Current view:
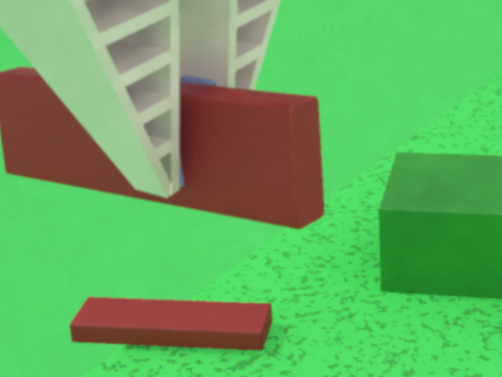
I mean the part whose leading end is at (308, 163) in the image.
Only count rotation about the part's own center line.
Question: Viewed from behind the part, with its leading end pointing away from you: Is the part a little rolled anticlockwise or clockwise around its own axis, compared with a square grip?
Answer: anticlockwise
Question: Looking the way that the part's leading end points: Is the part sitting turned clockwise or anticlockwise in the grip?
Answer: anticlockwise
